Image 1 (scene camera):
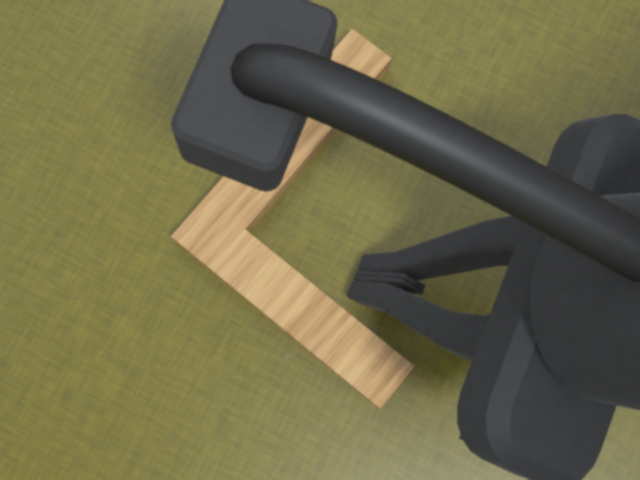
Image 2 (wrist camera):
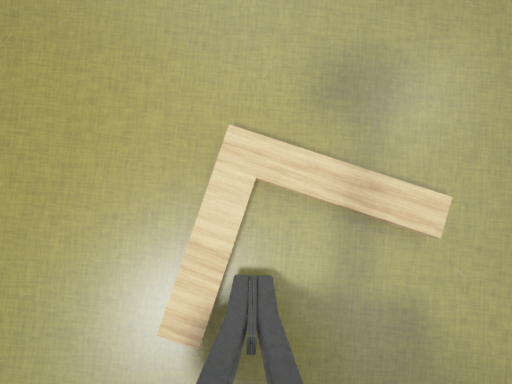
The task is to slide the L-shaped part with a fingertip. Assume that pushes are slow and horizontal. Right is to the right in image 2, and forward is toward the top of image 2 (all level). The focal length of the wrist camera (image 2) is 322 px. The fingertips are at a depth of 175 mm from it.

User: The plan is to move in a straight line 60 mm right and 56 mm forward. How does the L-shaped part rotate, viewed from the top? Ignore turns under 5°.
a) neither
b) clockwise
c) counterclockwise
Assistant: c

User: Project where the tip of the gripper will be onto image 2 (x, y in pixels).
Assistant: [361, 180]
